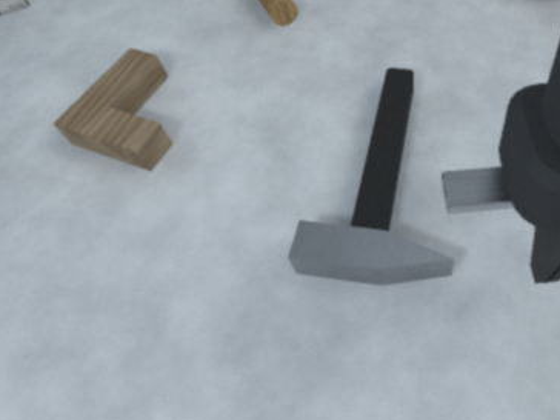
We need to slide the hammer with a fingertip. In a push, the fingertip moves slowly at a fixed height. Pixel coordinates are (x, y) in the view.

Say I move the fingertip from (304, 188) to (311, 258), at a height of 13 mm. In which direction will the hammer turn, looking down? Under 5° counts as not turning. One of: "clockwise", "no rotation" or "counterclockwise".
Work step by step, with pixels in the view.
In the view, it goes mostly down.
The center of mass is at (361, 243).
The push's line passes left of the center of mass.
Pushing down, left of the center of mass, turns it counterclockwise.
Answer: counterclockwise
